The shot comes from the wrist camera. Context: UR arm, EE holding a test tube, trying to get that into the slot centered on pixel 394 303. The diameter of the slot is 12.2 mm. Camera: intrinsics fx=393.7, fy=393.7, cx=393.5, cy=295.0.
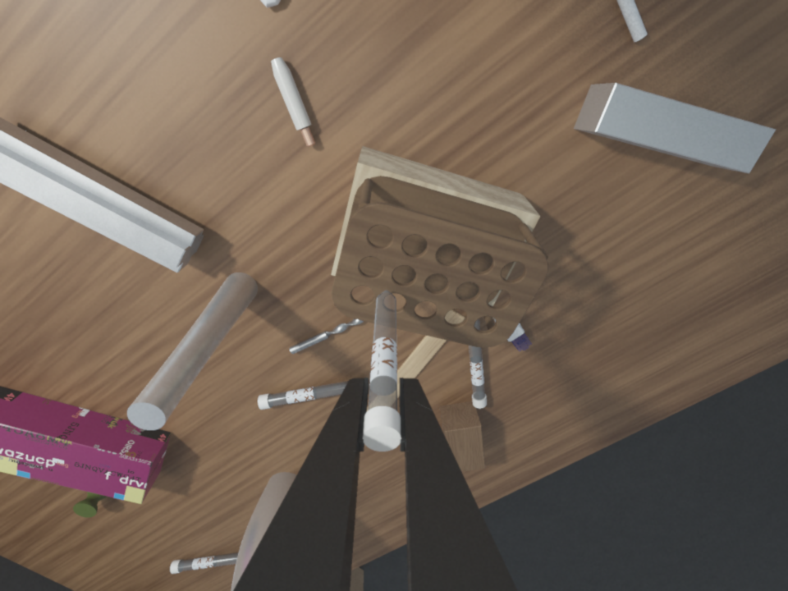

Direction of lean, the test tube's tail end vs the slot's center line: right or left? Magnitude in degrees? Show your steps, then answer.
Tip at (386,292)
50 mm back along its center line: (384,354)
If it were straight, that would be at (384,358)
The difference has a component of 0.1 px left
At about 2.47 px/mm, that's 0.1 / 2.47 = 0.0 mm
Its tail end leans asin(0.0 / 50) = 0° that way
Answer: 0 deg
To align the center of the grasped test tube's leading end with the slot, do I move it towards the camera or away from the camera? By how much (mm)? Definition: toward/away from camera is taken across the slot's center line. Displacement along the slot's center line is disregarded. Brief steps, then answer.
Tip at (386,292), slot at (394,303)
Gap along the axis ≈ 3.2 mm
Pushed straight in, it lands at (386,288)
Its miss has a component of 14.8 px towards the camera
Scale that way ≈ 1.59 px/mm
Offset = 14.8 / 1.59 = 9.3 mm
Answer: Away, 9.3 mm
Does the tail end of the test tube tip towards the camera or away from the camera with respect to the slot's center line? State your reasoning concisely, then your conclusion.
If it were straight, the test tube would be seen about 33° from end-on
It's seen about 30° from end-on
Its tail end leans 33 - 30 = 3° towards the camera, so its tip points away from the camera
Answer: Towards
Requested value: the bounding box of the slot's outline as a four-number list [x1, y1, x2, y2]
[383, 294, 406, 312]
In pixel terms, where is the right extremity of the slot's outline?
(406,303)
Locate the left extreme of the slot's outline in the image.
(383,303)
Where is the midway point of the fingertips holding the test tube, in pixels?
(383,381)
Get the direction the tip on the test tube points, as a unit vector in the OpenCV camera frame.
[0.00, -0.51, 0.86]
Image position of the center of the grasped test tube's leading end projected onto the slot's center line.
(394,307)
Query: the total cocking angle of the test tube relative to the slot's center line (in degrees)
3 deg
